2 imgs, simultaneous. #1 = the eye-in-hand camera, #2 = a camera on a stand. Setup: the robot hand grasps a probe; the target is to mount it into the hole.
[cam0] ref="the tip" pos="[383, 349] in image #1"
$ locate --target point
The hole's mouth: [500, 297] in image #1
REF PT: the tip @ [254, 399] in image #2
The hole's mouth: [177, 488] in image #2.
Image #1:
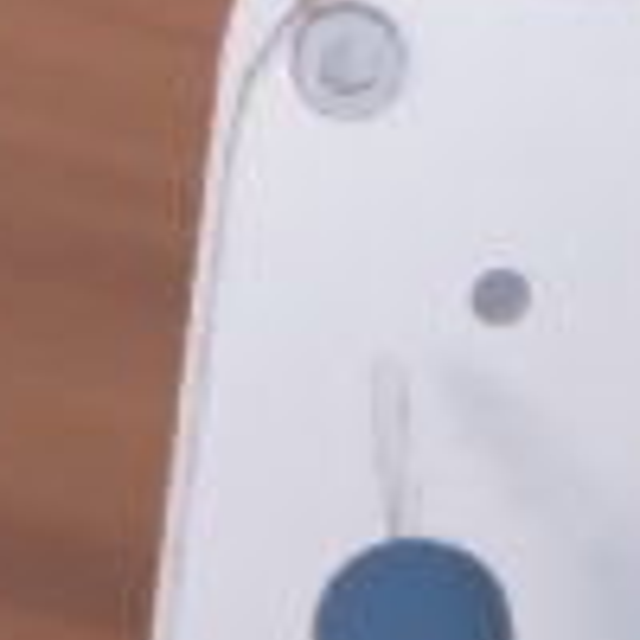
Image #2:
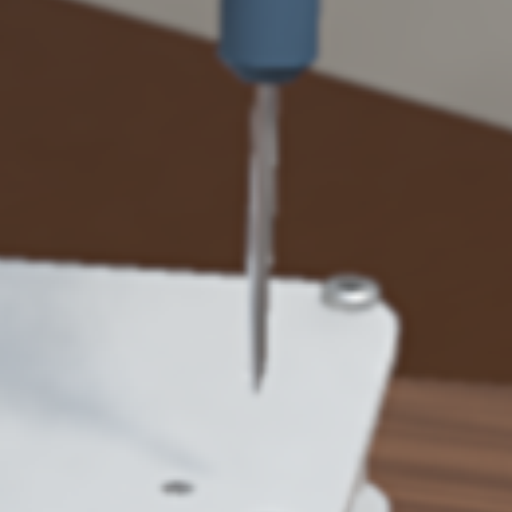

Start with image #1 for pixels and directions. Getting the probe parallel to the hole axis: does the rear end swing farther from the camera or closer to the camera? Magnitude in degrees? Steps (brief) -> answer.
If it were straight, the probe would be seen about 19° from end-on
It's seen about 22° from end-on
Its rear end leans 22 - 19 = 3° farther from the camera, so its tip points closer to the camera
Final answer: closer, 3 degrees
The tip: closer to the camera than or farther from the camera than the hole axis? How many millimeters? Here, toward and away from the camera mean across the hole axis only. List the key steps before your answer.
Image #1: tip at [383, 349], hole at [500, 297]
Image #2: tip at [254, 399], hole at [177, 488]
Let g be the gap along the axis, d the offset away from image #1's camera, and s the offset to the right in image #1
s ≈ -6.5 mm
In image #1 it looks 1.1 mm out along the axis: 0.32 g + 0.95 d + 0.05 s = 1.1
In image #2 it looks 8.0 mm out along the axis: 0.92 g + 0.38 d - 0.07 s = 8.0
Solving: g = 8.8 mm, d = -1.5 mm
Final answer: closer, 1.5 mm
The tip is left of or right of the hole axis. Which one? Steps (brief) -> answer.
Tip at [383, 349], hole at [500, 297]
Gap along the axis ≈ 8.8 mm
Pushed straight in, it lands at [376, 294]
Its miss has a component of 122.1 px left
Scale that way ≈ 18.91 px/mm
Offset = 122.1 / 18.91 = 6.5 mm
Final answer: left
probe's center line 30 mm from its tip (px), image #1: [410, 612]
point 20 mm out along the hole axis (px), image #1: [530, 428]
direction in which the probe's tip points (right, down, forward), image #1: [-0.02, -0.57, 0.82]
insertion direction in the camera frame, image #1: [-0.02, -0.51, 0.86]
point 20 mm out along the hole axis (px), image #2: [183, 279]
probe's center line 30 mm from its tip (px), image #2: [267, 74]
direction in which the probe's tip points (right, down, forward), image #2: [-0.06, 0.97, 0.22]
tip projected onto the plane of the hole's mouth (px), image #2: [251, 490]
